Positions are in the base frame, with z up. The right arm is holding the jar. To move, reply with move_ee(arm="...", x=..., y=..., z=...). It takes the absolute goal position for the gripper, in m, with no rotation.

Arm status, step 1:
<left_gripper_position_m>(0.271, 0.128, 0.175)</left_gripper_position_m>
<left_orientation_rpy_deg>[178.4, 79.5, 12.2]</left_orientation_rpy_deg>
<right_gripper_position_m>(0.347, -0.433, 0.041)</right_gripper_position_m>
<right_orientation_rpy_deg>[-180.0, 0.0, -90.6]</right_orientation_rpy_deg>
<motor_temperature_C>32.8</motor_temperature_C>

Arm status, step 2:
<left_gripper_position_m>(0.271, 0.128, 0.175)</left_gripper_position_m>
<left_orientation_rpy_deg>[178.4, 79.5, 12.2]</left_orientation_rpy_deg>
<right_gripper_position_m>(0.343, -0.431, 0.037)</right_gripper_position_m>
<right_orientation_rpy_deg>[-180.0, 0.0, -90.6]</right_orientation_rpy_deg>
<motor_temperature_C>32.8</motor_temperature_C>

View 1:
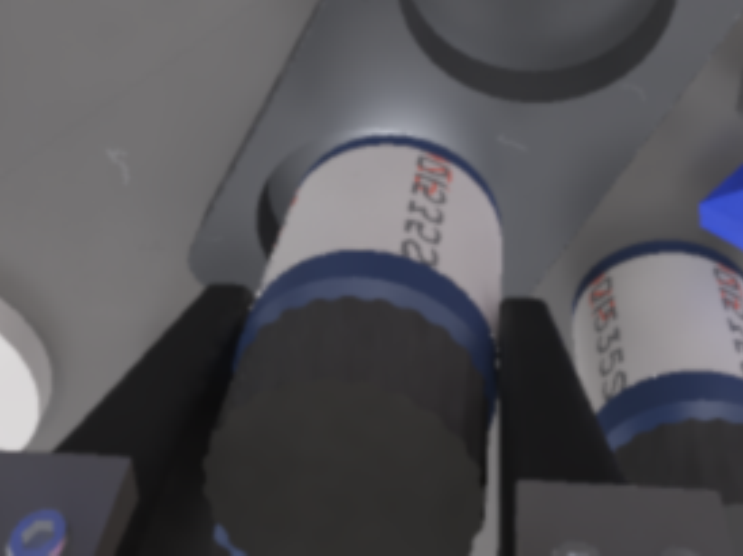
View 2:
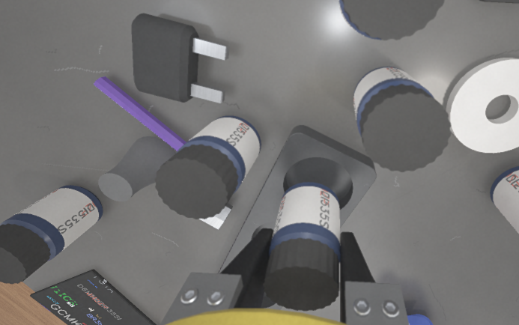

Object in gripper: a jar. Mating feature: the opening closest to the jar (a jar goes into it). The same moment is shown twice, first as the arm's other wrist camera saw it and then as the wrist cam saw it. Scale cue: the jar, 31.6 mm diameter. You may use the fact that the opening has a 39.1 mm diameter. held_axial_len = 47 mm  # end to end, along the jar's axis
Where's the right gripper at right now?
(0.343, -0.431, 0.037)

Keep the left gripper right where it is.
move_ee(arm="left", x=0.271, y=0.128, z=0.175)

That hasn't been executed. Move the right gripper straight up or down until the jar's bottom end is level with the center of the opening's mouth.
move_ee(arm="right", x=0.343, y=-0.431, z=0.033)
